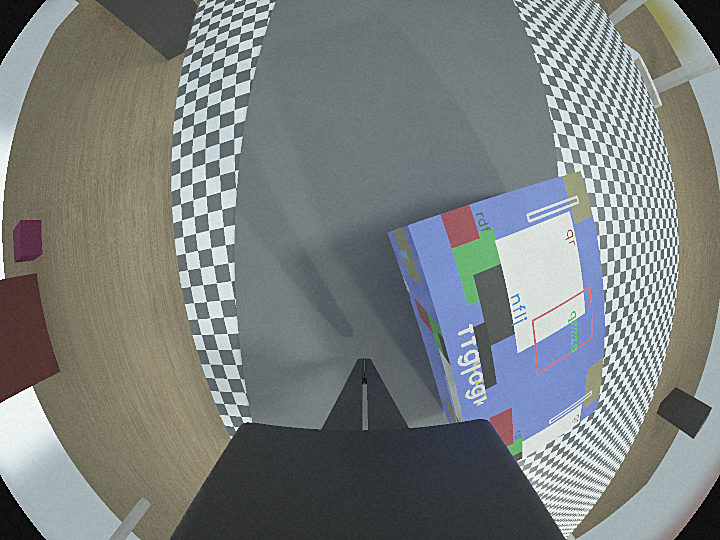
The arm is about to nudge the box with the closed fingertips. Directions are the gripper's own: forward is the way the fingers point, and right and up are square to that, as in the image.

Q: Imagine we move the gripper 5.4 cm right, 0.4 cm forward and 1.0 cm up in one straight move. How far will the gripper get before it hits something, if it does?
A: About 2.5 cm

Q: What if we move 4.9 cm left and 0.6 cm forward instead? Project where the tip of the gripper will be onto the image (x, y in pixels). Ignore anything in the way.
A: (291, 355)
